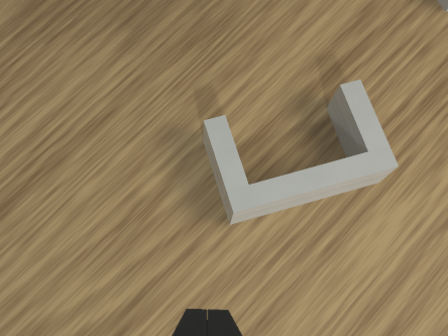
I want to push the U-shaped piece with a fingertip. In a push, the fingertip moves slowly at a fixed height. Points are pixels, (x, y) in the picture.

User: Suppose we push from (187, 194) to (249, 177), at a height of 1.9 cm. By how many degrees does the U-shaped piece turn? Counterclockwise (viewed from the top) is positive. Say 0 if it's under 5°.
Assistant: 0
